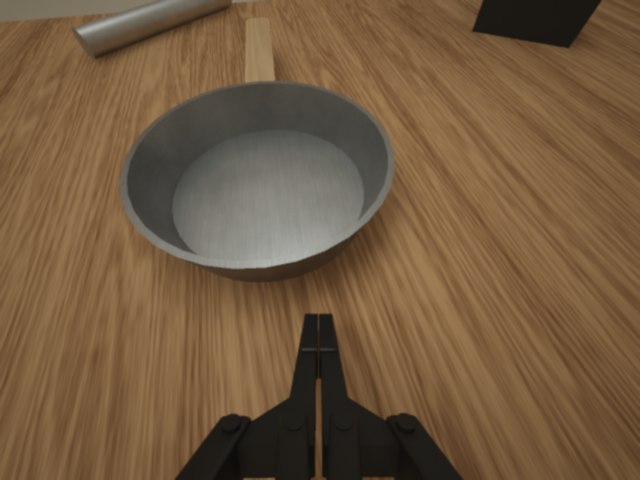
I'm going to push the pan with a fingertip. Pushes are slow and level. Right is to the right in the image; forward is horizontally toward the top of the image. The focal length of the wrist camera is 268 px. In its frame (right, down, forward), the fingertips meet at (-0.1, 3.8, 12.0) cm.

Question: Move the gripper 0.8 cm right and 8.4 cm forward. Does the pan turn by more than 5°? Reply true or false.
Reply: true

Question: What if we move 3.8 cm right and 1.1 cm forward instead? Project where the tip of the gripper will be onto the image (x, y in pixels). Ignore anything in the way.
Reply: (400, 302)

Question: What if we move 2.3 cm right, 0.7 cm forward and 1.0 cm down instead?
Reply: (366, 315)

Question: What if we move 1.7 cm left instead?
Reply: (281, 325)
